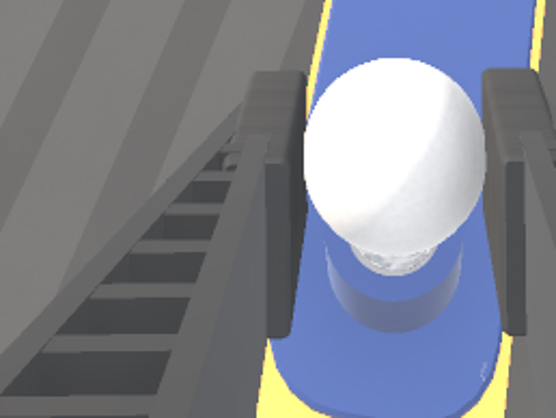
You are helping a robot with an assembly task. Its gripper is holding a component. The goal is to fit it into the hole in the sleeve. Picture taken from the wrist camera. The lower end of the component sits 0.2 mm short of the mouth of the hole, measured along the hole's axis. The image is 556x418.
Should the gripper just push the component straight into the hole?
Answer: Yes. It's lined up and straight, so push it straight in.
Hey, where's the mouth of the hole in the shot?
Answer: (393, 226)
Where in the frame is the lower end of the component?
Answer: (395, 226)
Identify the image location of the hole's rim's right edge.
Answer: (441, 225)
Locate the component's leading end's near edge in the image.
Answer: (395, 271)
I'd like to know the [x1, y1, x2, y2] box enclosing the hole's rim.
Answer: [346, 178, 441, 276]
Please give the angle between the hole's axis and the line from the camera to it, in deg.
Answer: 17.9°
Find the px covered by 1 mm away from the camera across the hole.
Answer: 7.8
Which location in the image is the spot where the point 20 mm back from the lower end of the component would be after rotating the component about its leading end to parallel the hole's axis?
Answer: (394, 171)
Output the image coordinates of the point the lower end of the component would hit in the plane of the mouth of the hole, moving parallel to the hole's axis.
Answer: (395, 226)
